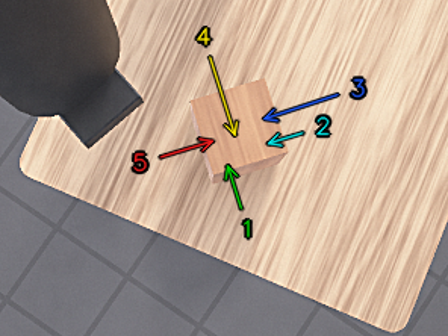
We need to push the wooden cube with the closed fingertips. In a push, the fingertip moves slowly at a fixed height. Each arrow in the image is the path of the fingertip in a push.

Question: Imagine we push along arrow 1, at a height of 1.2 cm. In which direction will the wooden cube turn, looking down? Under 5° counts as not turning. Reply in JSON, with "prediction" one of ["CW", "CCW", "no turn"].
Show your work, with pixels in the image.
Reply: The push goes from [241, 208] to [227, 166].
In the image, it goes mostly up.
The center of mass is at [236, 134].
The push's line passes left of the center of mass.
Pushing up, left of the center of mass, turns it clockwise.
Answer: {"prediction": "CW"}
